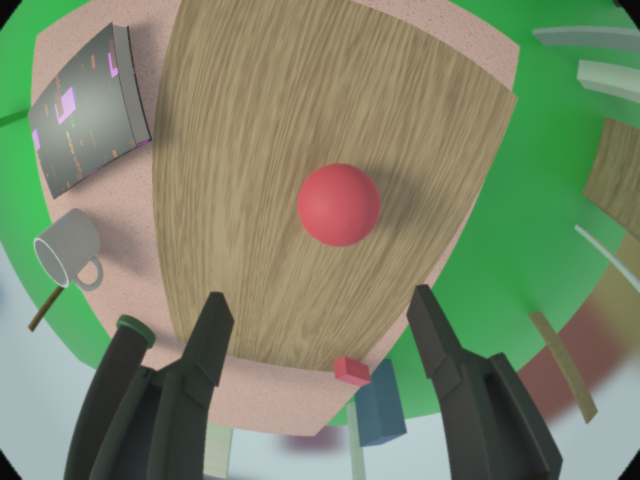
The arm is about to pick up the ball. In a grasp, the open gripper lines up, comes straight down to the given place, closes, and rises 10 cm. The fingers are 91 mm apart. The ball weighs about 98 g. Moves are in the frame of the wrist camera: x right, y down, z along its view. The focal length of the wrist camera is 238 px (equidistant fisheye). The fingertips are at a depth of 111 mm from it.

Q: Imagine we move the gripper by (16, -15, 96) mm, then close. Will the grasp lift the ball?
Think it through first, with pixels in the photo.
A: Open fingertips: (286, 260) and (388, 256)
Their height above the table: 46 mm
Way in: clear.
Between the pads: nothing. They close 3 mm to the side of it.
Answer: No.
